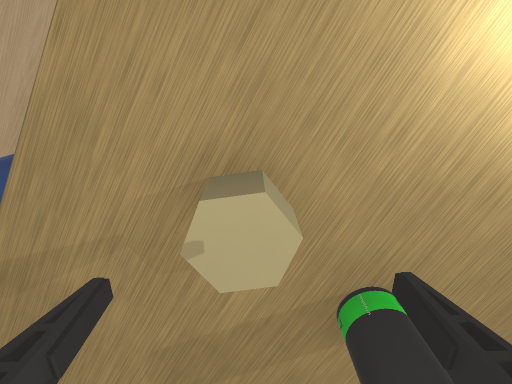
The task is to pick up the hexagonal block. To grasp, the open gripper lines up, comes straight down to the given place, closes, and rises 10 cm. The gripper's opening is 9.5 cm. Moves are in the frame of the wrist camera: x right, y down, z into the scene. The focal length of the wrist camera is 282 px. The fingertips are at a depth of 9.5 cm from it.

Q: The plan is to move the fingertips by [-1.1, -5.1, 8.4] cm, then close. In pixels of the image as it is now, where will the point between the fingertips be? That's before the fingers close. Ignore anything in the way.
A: [236, 161]

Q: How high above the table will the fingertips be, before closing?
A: 1.0 cm

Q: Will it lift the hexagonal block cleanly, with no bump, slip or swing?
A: No.
